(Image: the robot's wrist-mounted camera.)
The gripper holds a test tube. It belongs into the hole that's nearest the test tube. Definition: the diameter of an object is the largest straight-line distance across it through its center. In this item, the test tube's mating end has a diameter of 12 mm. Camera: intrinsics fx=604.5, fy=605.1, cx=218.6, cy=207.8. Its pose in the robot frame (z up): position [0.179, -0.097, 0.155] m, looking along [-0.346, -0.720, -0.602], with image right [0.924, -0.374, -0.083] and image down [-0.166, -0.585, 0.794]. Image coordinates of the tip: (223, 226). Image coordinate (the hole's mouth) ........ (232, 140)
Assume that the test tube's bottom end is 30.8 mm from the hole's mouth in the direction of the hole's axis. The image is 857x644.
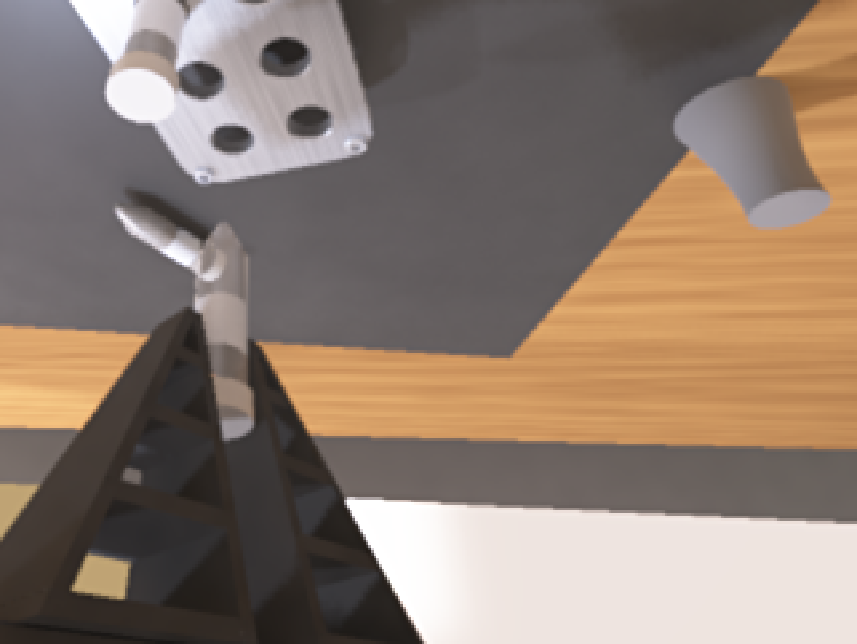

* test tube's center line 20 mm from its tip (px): (221, 287)
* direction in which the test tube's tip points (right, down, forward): [0.03, -0.69, 0.73]
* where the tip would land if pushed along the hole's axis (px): (232, 140)

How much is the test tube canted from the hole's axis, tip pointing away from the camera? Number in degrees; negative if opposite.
9.5

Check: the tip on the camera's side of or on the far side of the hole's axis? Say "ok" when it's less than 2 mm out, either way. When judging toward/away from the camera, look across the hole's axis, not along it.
ok

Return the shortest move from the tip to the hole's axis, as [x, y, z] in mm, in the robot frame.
[0.0, 0.0, 0.0]

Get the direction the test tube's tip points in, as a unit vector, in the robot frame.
[-0.11, -0.13, -0.99]

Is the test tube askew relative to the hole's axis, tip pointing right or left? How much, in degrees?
2.3° left

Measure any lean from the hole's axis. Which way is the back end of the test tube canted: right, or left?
It's canted right.

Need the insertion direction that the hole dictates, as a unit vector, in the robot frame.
[0.00, 0.00, -1.00]
